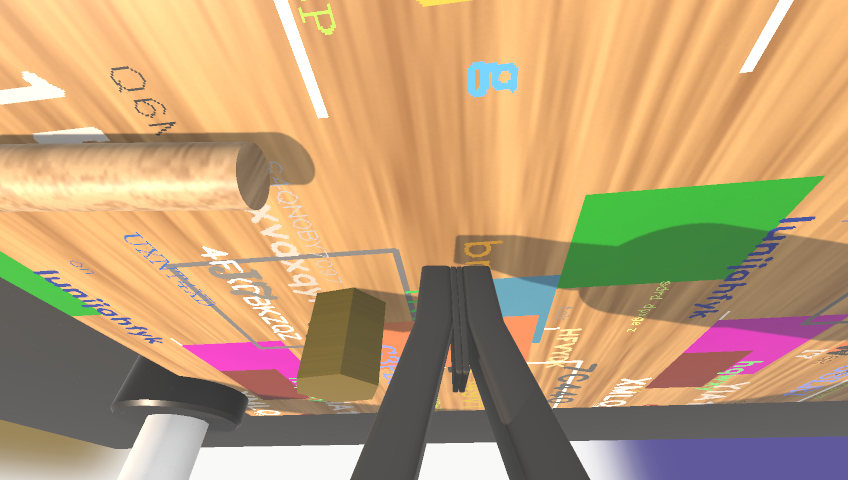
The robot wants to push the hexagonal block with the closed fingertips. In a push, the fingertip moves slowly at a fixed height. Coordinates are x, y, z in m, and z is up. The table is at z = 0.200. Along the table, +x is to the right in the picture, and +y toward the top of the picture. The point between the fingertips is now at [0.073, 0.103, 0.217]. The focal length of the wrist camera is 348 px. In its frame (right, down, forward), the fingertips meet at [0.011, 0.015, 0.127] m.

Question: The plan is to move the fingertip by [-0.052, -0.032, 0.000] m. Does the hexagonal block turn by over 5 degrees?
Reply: Yes

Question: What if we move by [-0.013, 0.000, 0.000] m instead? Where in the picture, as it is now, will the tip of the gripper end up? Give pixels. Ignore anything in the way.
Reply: [419, 280]

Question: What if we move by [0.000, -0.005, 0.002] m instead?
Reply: [454, 292]

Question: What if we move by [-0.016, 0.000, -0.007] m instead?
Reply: [410, 264]

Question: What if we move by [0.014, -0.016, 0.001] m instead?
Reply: [486, 305]

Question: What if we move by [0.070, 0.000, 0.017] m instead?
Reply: [666, 323]

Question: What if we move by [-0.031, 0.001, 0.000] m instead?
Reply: [370, 279]
